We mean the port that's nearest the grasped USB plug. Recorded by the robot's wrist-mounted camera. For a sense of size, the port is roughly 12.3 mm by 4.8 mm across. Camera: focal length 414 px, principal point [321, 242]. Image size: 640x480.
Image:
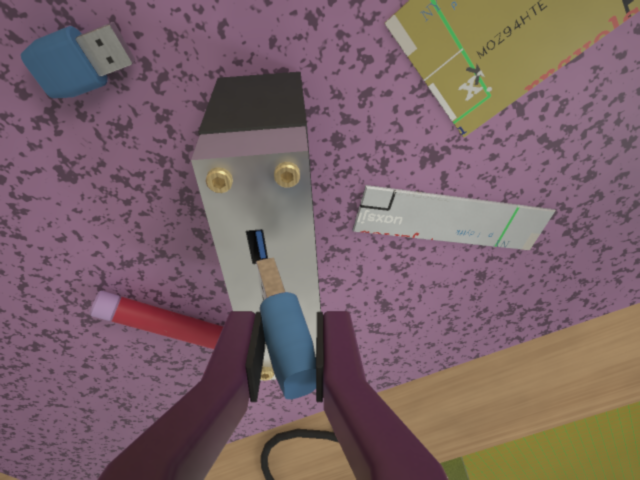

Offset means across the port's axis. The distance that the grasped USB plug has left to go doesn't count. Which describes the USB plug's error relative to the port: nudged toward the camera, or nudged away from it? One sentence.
It's nudged toward the camera.
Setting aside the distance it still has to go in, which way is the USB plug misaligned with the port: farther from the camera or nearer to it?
Nearer
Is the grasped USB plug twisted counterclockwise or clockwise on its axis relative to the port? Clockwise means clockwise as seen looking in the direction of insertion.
Clockwise
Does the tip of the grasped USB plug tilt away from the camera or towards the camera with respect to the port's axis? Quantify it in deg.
10 deg towards
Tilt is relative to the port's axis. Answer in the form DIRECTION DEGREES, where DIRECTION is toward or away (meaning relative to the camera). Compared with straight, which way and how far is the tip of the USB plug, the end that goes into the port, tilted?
toward 10
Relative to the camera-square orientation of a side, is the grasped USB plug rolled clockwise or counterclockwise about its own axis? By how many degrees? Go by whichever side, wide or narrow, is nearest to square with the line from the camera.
7 deg clockwise
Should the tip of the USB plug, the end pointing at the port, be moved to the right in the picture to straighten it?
Yes
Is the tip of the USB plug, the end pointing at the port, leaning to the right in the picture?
No
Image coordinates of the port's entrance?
[257, 247]
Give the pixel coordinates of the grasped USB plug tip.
[266, 272]
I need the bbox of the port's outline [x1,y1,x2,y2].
[245, 229, 269, 264]
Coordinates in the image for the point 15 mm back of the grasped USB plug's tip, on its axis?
[282, 323]
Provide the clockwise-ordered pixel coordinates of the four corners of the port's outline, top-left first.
[245, 230], [263, 229], [269, 263], [252, 264]
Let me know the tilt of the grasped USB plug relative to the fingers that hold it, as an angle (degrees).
27
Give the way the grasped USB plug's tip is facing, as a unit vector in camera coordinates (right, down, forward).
[-0.32, -0.74, 0.59]
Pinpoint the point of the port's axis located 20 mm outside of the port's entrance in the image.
[254, 301]
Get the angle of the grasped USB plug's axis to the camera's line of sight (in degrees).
55
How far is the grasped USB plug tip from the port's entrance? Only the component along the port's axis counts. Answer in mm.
12 mm
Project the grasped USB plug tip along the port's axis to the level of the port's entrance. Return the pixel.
[267, 243]
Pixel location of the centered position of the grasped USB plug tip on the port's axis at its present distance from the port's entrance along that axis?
[255, 277]
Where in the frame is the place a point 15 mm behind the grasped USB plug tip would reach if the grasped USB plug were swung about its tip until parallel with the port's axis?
[264, 318]
